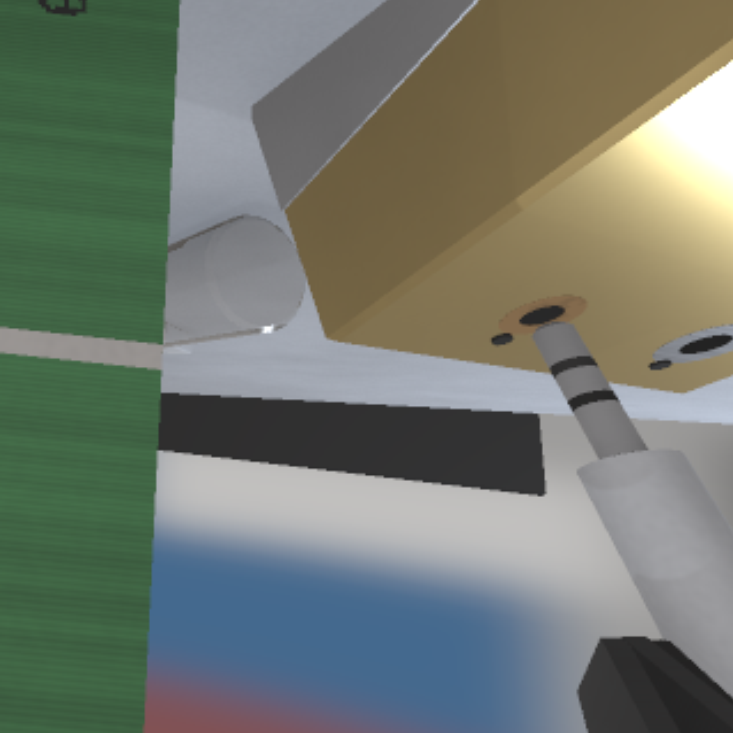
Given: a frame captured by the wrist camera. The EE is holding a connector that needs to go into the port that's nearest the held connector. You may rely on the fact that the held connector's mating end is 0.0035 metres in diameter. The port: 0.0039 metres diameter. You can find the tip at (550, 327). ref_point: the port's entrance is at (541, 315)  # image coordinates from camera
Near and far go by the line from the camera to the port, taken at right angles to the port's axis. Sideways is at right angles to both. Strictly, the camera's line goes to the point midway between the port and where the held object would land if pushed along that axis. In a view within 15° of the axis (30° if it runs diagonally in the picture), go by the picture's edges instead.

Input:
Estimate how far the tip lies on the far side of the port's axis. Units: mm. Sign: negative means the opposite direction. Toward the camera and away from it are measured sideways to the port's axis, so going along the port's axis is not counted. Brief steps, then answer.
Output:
Tip at (550, 327), port at (541, 315)
Gap along the axis ≈ 1.5 mm
Pushed straight in, it lands at (542, 314)
Its miss has a component of 0.6 px nearer to the camera
Scale that way ≈ 4.17 px/mm
Offset = 0.6 / 4.17 = 0.1 mm
Final answer: -0.1
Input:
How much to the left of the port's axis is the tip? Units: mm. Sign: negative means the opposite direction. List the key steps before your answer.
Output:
Tip at (550, 327), port at (541, 315)
Gap along the axis ≈ 1.5 mm
Pushed straight in, it lands at (542, 314)
Its miss has a component of 1.6 px to the right
Scale that way ≈ 12.11 px/mm
Offset = 1.6 / 12.11 = 0.1 mm
Final answer: -0.1
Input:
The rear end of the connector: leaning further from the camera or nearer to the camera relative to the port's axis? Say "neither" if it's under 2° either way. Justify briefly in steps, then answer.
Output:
If it were straight, the connector would be seen about 67° from end-on
It's seen about 67° from end-on
Its rear end leans 67 - 67 = 0°
Final answer: neither
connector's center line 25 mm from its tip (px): (708, 603)
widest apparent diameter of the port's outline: 47 px
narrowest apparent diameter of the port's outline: 16 px
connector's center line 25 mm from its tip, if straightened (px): (708, 603)
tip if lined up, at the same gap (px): (548, 328)
